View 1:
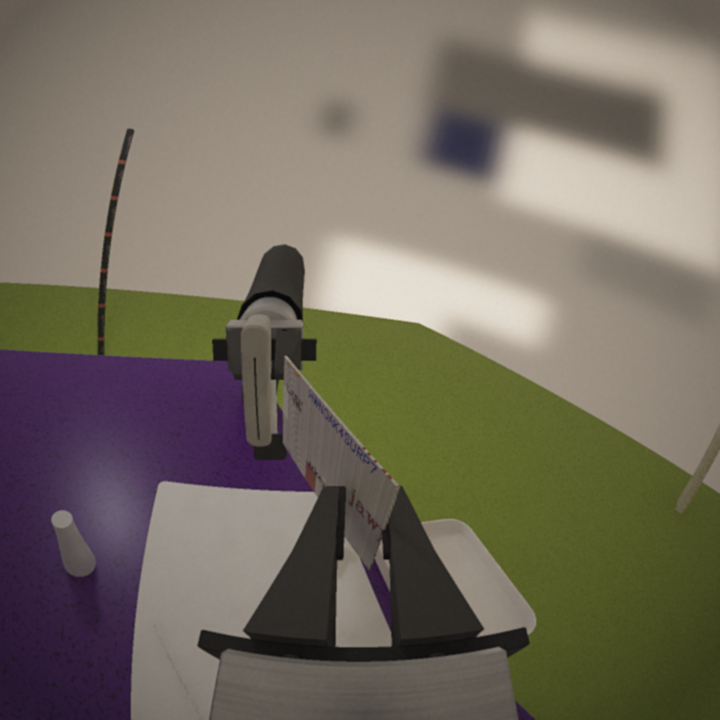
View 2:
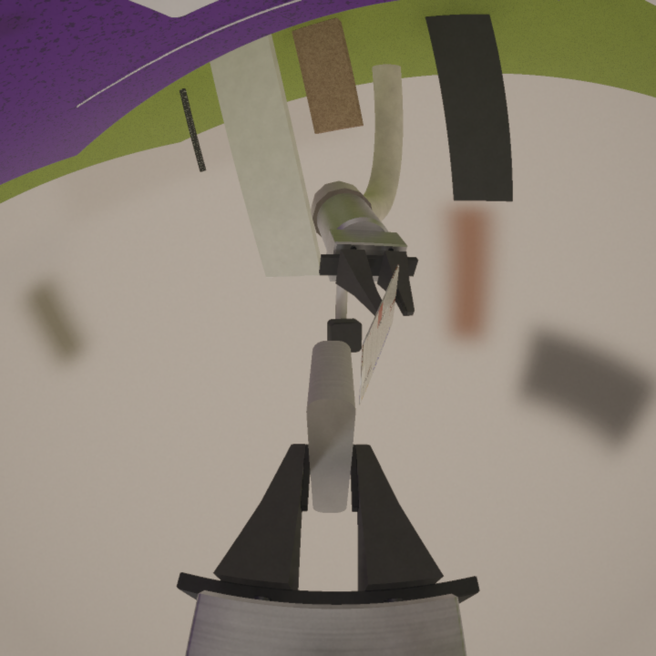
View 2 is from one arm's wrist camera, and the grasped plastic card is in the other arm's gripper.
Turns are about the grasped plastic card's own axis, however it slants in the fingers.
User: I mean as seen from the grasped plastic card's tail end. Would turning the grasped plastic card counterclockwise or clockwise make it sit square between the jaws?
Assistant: counterclockwise
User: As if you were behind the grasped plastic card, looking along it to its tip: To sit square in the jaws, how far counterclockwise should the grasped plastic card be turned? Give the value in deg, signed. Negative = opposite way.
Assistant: 10
